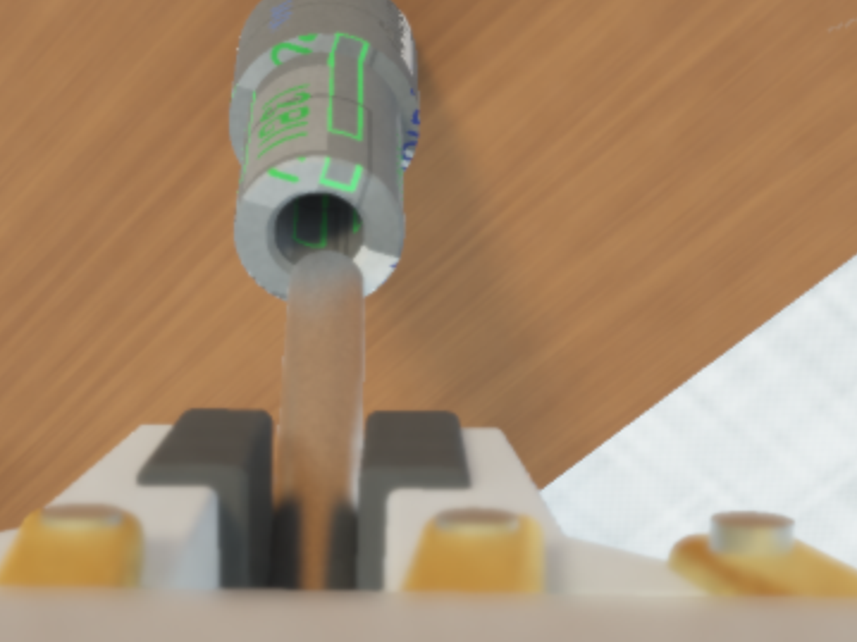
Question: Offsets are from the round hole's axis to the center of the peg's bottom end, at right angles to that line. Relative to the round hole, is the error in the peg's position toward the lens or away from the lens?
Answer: Away from the lens
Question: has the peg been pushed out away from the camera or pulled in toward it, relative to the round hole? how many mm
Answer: pushed out away from the camera, 2.9 mm
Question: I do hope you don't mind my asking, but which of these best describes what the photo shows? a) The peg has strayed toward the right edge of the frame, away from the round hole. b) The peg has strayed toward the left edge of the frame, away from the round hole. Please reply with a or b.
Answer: a
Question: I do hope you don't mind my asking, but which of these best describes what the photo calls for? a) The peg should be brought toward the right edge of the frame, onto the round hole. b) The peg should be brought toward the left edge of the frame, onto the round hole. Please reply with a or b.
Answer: b
